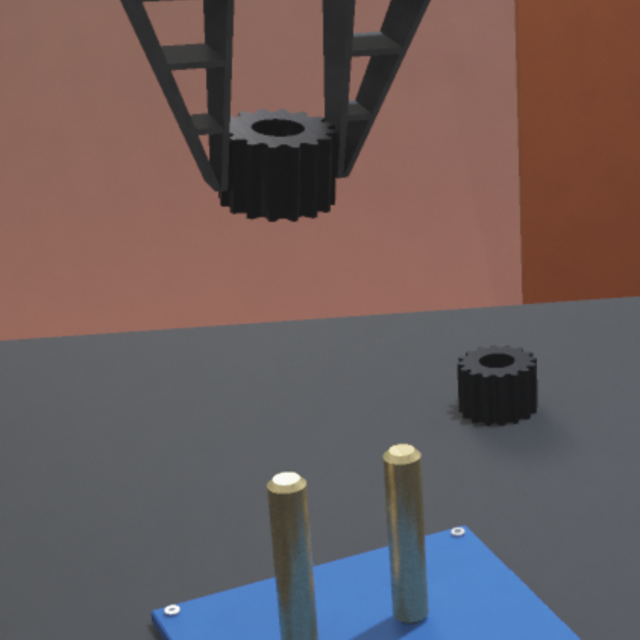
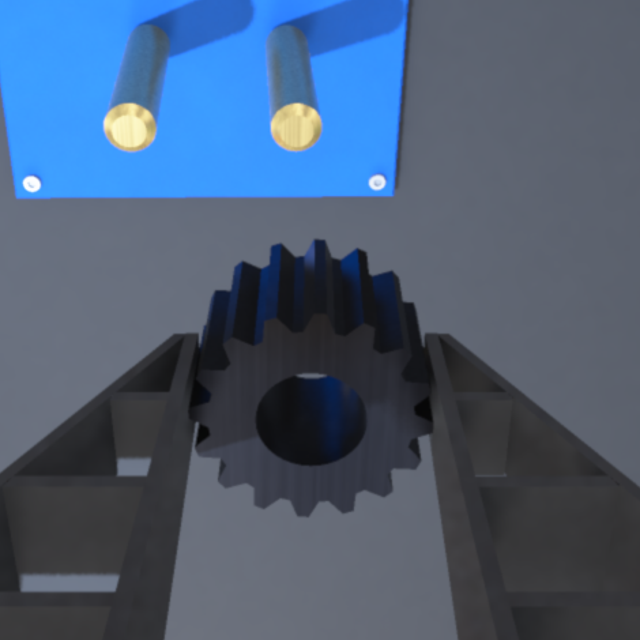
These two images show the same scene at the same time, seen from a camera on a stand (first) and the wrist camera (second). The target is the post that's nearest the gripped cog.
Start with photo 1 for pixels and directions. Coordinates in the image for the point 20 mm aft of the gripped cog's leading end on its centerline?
(277, 133)
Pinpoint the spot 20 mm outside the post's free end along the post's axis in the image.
(281, 419)
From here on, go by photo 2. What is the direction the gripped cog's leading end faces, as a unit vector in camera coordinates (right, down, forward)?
[0.00, -0.46, 0.89]
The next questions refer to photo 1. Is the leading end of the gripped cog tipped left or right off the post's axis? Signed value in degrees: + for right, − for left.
-5
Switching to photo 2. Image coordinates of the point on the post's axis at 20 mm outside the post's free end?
(301, 169)
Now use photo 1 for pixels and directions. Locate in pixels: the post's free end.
(286, 478)
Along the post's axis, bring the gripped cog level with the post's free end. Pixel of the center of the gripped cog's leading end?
(300, 484)
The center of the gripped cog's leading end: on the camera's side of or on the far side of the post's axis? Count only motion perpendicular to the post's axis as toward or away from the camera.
camera's side
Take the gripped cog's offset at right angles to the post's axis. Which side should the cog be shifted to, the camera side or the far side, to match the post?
The far side, 4.4 mm.
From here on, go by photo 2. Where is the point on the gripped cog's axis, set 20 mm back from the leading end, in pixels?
(311, 413)
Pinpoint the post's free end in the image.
(297, 131)
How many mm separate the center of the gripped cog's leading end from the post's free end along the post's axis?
90.2 mm
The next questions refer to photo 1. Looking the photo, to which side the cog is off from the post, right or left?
Right
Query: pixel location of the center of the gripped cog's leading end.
(277, 200)
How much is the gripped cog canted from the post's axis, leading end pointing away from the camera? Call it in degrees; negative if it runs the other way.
3
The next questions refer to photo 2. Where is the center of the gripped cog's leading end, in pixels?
(311, 336)
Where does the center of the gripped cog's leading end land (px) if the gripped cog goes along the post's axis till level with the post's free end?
(286, 108)
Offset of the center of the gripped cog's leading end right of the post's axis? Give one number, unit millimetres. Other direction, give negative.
-1.7
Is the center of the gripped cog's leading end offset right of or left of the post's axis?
left
